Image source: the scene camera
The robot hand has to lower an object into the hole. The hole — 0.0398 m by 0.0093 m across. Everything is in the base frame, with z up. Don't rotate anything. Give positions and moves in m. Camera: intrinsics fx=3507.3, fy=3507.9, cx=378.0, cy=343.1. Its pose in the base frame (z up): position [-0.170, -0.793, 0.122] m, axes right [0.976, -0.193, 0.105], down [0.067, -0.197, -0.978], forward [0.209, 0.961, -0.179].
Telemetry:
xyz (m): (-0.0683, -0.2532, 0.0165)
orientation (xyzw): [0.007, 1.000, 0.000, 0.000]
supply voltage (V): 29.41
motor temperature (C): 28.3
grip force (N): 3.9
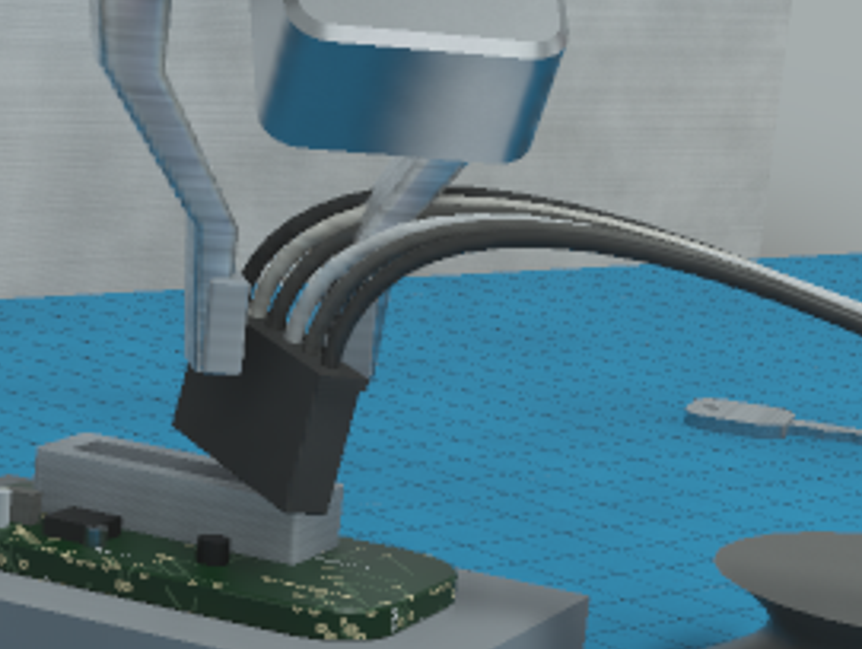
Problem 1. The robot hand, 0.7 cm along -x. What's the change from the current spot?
(-0.0070, 0.0000, 0.0000)
